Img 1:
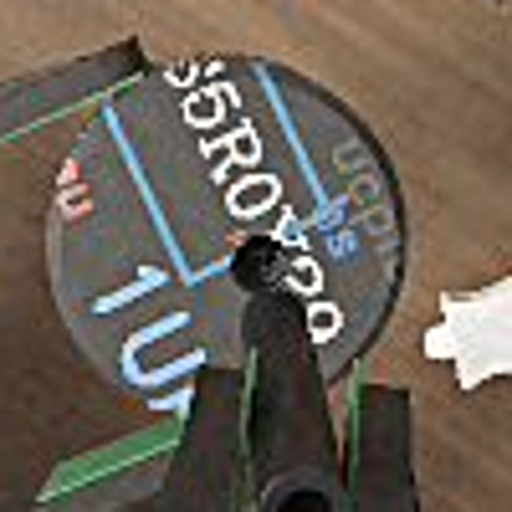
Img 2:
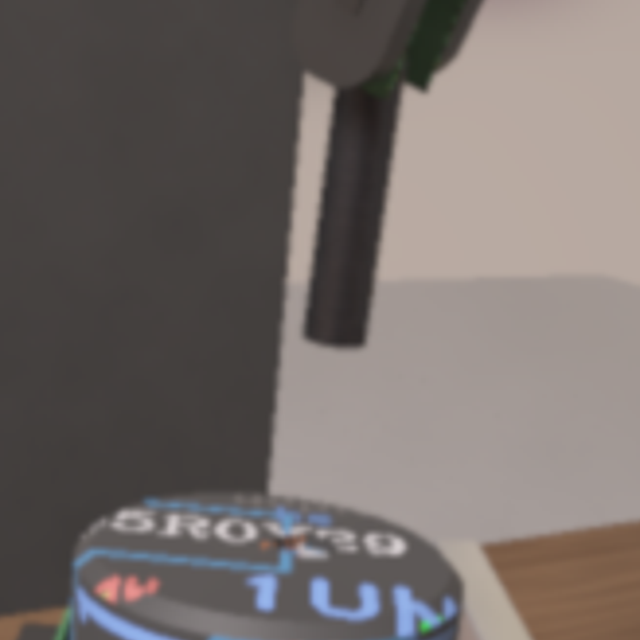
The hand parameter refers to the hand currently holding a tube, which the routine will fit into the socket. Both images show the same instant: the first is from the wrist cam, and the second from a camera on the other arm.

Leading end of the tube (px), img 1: (274, 322)
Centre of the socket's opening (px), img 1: (261, 265)
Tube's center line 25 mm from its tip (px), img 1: (285, 394)
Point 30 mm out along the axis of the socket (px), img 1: (283, 316)
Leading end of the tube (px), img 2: (334, 340)
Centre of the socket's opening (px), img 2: (305, 545)
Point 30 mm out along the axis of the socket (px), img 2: (328, 308)
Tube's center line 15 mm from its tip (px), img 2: (351, 216)
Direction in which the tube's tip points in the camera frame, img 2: [-0.11, 0.96, 0.26]
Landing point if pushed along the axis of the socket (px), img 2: (313, 549)
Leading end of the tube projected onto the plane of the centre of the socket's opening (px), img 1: (255, 276)

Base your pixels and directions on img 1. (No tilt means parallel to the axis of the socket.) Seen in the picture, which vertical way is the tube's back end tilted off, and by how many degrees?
Down, 3°

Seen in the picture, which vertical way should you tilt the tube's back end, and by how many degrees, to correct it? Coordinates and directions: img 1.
Up, 3°
